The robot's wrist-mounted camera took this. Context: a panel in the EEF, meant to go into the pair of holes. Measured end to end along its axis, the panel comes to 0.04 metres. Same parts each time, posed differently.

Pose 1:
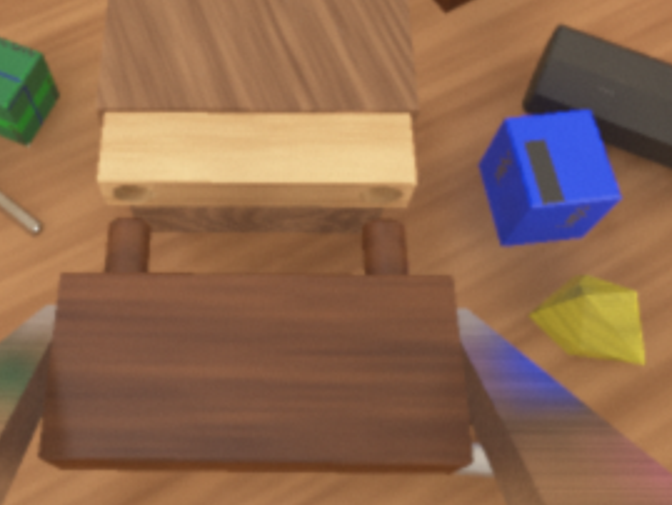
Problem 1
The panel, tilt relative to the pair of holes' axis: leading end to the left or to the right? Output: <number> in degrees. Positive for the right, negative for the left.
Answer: 0

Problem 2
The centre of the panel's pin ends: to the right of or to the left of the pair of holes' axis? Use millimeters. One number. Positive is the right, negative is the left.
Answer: 0.0
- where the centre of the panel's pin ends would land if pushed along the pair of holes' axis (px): (256, 194)
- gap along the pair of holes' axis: 5.8 mm

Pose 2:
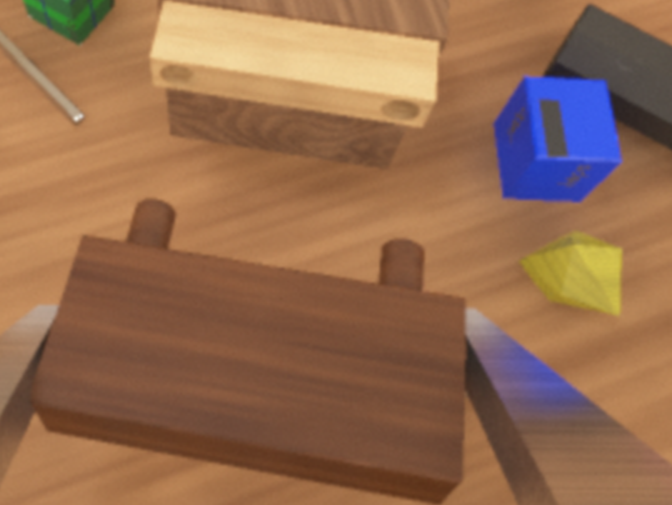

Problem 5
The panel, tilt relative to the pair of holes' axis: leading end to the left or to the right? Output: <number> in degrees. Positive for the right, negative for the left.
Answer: 1

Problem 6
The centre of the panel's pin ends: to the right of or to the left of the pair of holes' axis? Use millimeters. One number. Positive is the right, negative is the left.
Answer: 1.7
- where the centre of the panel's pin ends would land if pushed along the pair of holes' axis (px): (298, 88)
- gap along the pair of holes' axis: 29.5 mm
